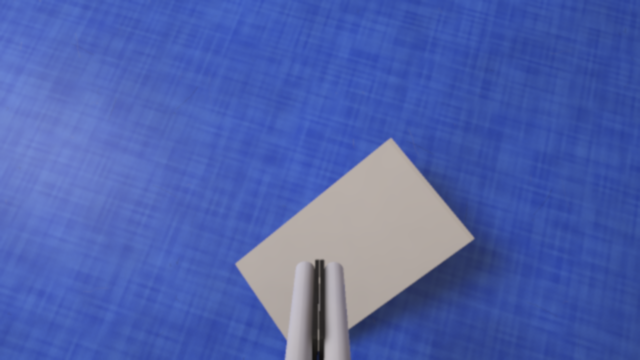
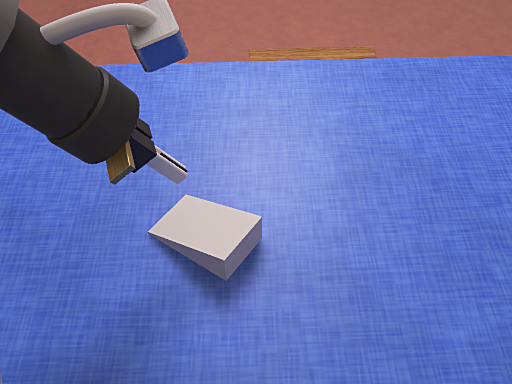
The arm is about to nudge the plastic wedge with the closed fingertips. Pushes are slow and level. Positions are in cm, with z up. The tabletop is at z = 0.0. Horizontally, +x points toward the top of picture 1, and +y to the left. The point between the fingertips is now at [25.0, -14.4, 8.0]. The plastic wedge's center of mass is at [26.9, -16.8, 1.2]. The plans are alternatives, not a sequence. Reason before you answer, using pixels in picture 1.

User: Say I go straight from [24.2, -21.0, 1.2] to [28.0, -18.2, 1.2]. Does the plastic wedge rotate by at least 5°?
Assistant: Center of mass: [366, 236]
Path: [453, 291] to [392, 215]
Looking along the push, its line passes 1.8 cm right of the center of mass.
Pushing on the right turns it counterclockwise.
Answer: Yes.

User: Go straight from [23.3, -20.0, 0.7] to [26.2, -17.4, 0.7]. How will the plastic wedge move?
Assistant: Center of mass: [366, 236]
Path: [431, 310] to [377, 251]
The line of the push goes through the center of mass.
That leaves almost no lever to turn it.
Answer: It slides along with almost no turn.
